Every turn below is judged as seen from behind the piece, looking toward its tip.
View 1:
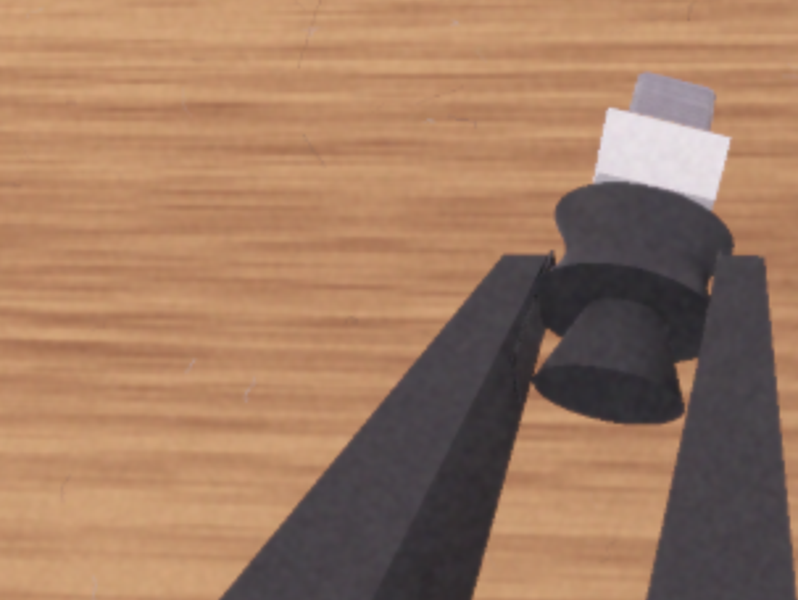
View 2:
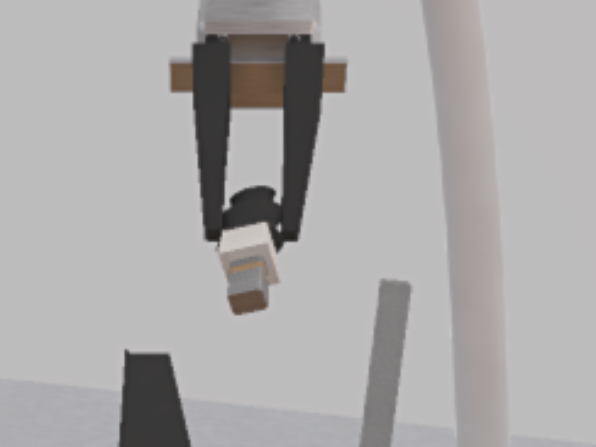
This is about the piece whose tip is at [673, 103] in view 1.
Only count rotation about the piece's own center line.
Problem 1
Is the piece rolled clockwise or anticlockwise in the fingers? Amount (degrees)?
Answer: 16 degrees clockwise
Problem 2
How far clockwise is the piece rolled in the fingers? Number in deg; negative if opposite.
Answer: 16
